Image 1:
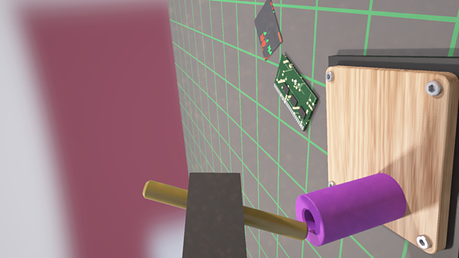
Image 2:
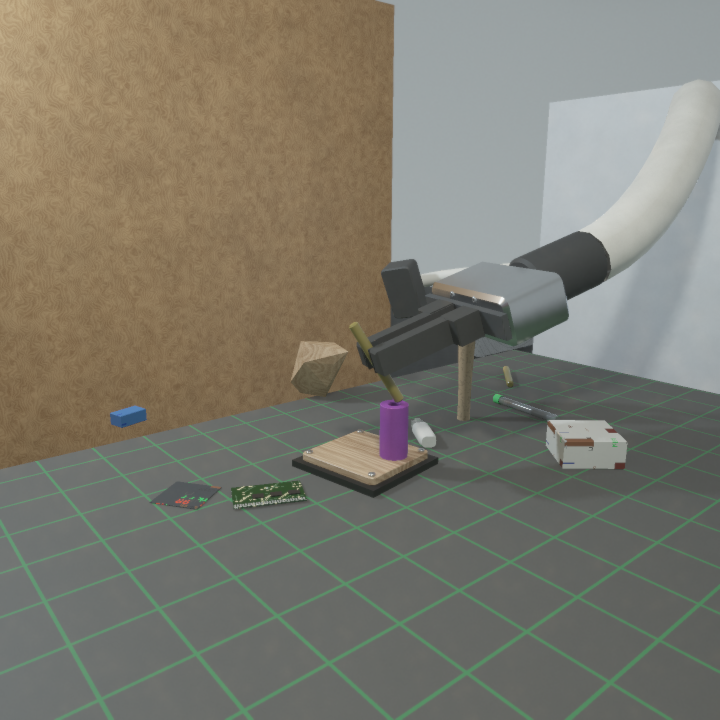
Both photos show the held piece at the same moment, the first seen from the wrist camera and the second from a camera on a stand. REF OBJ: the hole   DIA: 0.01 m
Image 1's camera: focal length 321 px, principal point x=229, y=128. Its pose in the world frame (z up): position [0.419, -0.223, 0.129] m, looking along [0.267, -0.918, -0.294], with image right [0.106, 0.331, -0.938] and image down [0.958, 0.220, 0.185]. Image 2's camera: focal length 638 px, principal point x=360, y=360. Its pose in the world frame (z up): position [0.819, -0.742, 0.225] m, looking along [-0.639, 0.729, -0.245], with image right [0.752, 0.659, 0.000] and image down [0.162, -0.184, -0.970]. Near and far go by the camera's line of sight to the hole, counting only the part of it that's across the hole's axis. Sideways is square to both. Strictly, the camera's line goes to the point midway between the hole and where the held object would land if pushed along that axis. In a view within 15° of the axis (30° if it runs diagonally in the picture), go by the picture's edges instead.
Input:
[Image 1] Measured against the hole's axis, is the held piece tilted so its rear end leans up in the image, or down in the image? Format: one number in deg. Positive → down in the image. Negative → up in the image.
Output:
-31
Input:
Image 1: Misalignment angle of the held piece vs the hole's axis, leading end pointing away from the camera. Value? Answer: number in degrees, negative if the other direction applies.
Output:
-5
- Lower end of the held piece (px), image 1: x=306, y=232
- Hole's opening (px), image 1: x=308, y=220
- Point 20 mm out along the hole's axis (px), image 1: x=269, y=232
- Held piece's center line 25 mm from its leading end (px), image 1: x=254, y=218
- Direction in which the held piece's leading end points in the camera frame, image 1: [0.96, 0.27, 0.01]
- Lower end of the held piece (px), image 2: x=400, y=400
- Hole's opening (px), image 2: x=394, y=403
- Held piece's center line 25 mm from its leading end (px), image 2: x=385, y=376
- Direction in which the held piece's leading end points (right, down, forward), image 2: [0.51, 0.82, 0.24]
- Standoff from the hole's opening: 3.0 mm
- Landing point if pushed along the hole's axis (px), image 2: x=399, y=404
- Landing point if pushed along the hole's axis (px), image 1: x=311, y=230
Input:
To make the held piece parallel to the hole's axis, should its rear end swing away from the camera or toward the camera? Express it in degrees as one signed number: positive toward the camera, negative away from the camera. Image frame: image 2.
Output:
-4
